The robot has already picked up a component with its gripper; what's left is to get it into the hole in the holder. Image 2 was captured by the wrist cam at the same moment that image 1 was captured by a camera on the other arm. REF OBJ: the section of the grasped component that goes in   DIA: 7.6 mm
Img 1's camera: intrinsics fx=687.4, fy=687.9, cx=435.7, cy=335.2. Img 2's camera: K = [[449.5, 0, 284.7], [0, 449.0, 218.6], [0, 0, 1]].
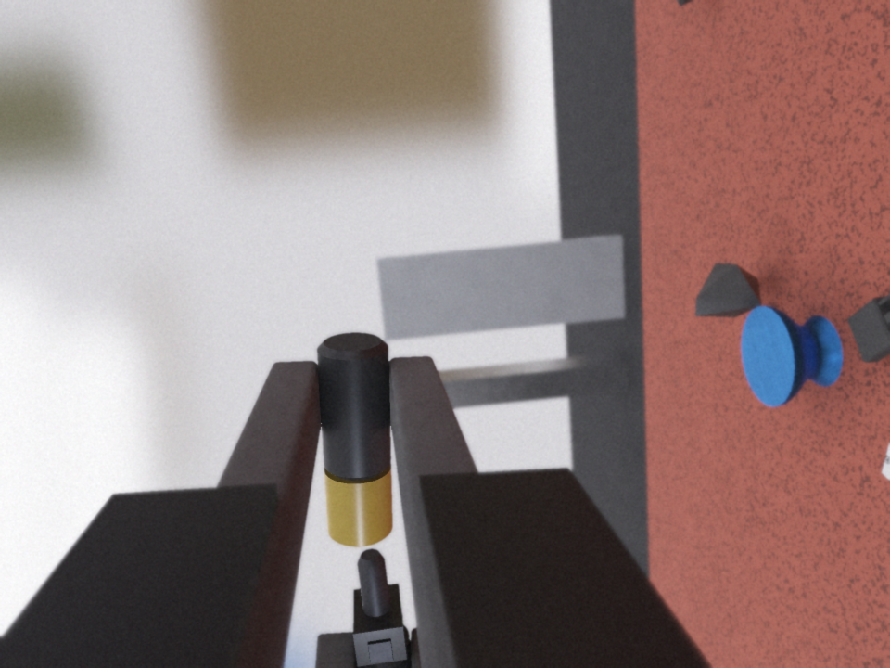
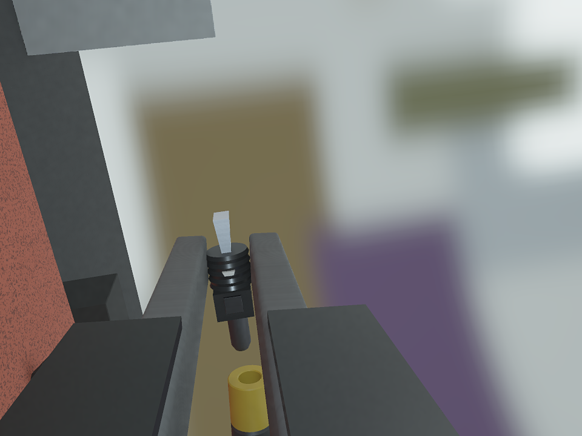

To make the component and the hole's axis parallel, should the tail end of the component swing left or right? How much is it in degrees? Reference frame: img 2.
5 degrees right
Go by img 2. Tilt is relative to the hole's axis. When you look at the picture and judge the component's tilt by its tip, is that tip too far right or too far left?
The tip is too far right.
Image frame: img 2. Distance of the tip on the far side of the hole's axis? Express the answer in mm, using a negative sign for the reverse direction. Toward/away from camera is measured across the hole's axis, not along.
3.5
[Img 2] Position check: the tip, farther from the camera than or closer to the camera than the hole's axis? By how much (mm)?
3.5 mm farther
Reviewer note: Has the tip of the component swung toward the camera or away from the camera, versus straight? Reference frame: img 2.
The tip has swung 2° away from the camera.
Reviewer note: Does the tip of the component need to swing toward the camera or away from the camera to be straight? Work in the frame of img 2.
The tip needs to swing 2° toward the camera.
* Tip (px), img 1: [370, 554]
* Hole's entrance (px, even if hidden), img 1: [360, 528]
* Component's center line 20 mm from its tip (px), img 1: [378, 617]
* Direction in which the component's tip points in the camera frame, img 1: [-0.09, -0.95, -0.29]
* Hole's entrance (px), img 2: [249, 376]
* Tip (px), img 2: [242, 347]
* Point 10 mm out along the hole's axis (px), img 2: [248, 352]
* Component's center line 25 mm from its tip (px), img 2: [232, 287]
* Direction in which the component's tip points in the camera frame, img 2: [0.11, 0.95, 0.28]
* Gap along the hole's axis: 10.5 mm
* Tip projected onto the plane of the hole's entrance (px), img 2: [243, 371]
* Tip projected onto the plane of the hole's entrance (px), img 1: [368, 520]
